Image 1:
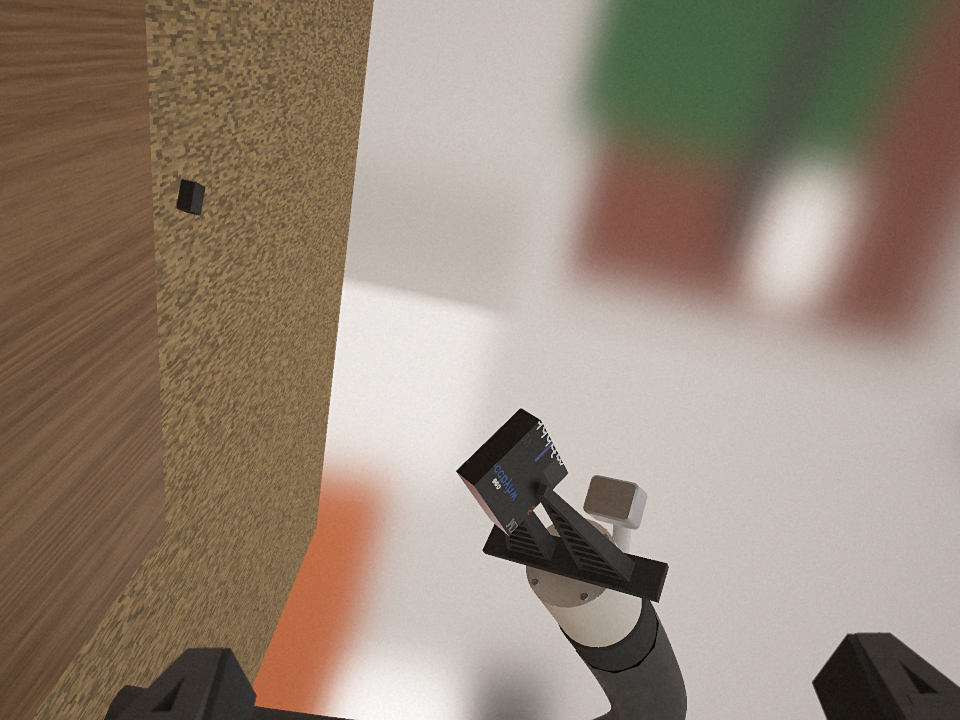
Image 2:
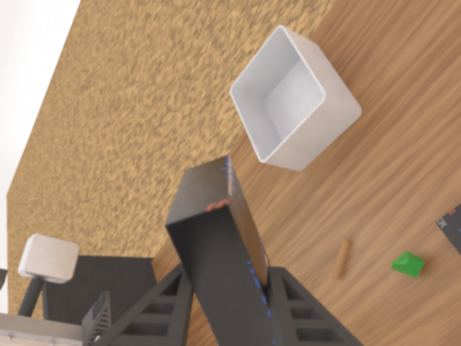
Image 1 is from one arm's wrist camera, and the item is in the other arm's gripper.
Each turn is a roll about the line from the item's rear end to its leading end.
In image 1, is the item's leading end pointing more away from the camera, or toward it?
Toward
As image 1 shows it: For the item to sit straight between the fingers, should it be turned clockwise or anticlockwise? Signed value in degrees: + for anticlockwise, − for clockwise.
23
